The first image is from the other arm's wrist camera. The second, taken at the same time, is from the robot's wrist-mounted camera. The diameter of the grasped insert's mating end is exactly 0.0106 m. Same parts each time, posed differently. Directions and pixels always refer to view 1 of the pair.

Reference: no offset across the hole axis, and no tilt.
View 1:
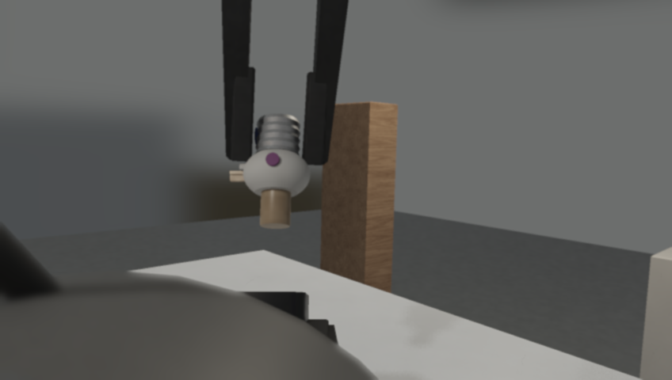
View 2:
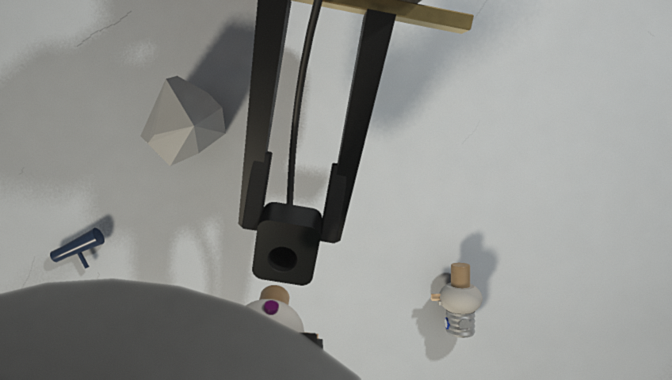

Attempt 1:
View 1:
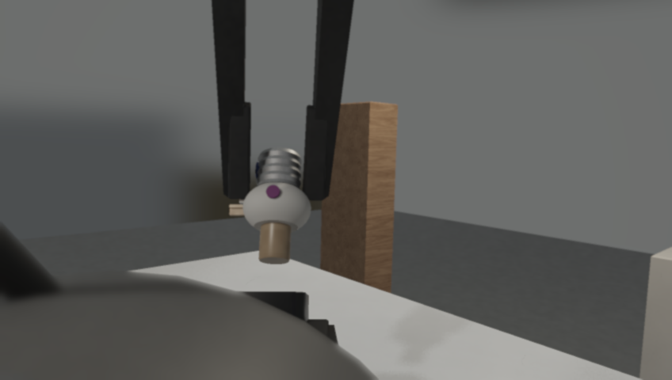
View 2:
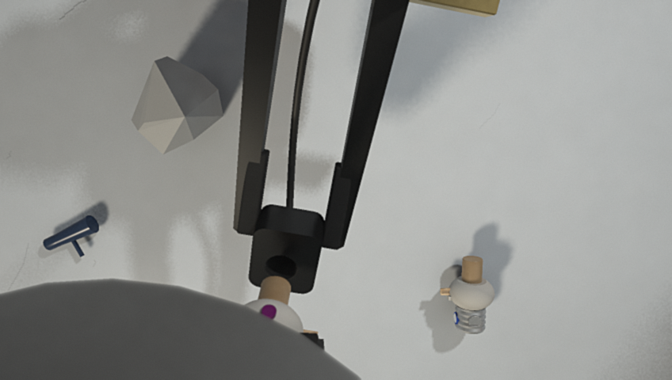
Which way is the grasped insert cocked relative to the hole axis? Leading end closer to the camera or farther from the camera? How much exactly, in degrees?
7.0 degrees closer
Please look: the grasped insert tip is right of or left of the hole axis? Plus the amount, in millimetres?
0 mm
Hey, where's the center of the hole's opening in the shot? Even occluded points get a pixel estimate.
(272, 294)
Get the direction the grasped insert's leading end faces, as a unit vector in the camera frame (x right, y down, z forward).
[-0.01, 0.92, -0.38]

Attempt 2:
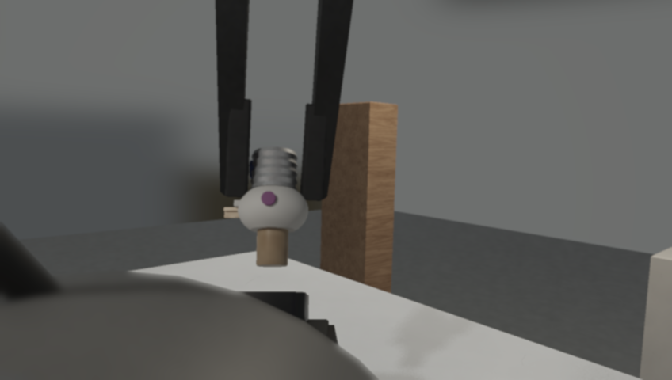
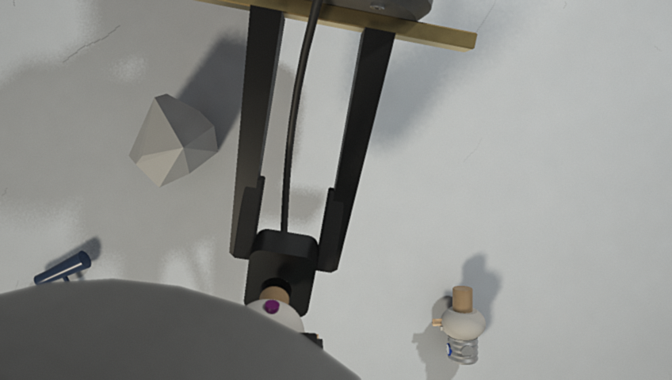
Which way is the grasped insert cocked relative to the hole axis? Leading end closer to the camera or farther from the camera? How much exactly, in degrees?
1.5 degrees farther
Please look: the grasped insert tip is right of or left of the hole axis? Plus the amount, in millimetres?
1 mm left
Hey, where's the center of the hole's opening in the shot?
(272, 294)
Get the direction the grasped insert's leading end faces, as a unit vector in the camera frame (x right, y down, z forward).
[0.01, 0.97, -0.24]
